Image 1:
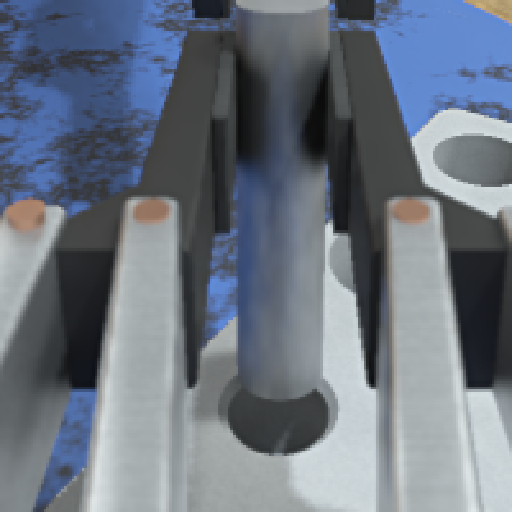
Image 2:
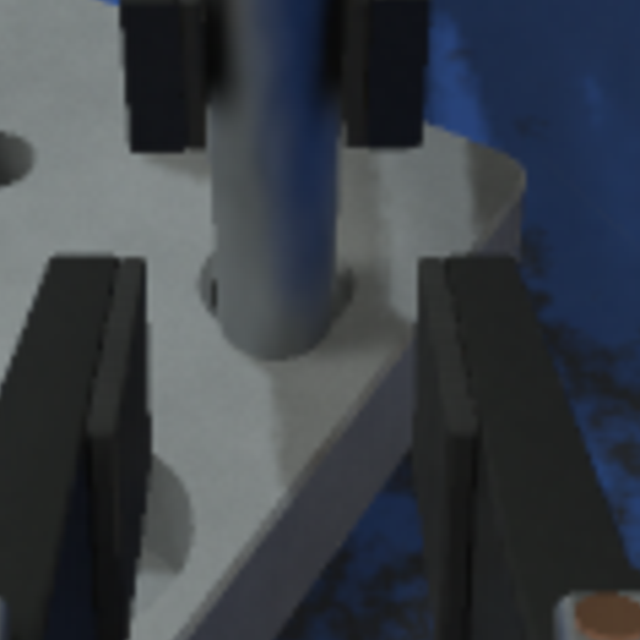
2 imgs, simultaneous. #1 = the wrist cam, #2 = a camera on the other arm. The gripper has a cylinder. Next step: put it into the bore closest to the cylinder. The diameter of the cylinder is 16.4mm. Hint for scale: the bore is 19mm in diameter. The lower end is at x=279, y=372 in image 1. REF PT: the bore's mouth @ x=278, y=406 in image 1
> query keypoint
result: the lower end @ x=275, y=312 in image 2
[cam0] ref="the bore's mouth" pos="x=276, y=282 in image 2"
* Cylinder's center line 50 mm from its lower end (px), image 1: x=281, y=129
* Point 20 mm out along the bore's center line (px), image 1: x=278, y=320
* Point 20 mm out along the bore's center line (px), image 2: x=276, y=176
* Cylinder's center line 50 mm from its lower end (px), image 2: x=274, y=59
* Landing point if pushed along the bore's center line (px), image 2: x=275, y=318
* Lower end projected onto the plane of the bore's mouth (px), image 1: x=279, y=377

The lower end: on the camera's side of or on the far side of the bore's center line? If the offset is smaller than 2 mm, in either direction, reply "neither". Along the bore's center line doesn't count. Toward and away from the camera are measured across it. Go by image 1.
Far side

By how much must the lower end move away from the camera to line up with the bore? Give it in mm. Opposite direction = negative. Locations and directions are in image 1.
-7

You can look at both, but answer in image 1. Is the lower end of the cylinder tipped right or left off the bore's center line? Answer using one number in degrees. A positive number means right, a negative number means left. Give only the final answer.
0

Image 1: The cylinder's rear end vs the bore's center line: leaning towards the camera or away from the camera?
Away

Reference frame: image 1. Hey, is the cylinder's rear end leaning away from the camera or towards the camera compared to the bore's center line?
Away

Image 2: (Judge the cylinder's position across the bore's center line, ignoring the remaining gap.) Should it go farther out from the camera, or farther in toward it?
Farther out from the camera, 7 mm.

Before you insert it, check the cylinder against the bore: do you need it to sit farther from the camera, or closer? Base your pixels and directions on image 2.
Farther
